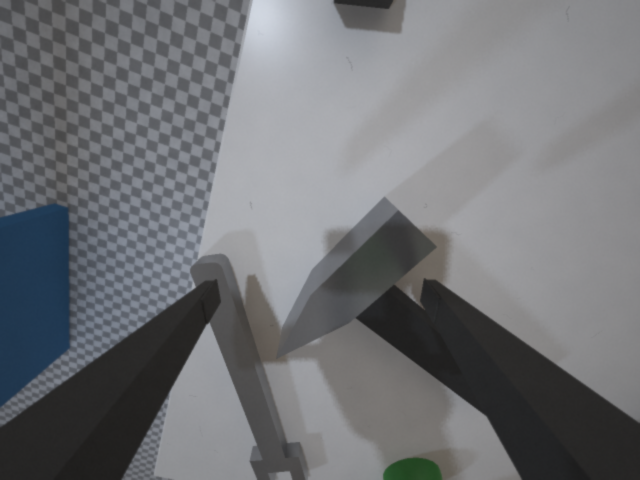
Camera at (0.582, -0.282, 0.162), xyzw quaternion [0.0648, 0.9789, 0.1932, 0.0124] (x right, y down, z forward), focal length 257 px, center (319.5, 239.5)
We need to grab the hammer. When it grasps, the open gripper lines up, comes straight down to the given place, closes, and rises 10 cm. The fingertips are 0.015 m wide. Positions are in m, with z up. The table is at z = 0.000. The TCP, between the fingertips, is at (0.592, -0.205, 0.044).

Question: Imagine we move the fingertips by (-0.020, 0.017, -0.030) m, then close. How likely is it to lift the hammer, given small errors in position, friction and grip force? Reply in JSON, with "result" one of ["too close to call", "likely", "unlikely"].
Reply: {"result": "too close to call"}
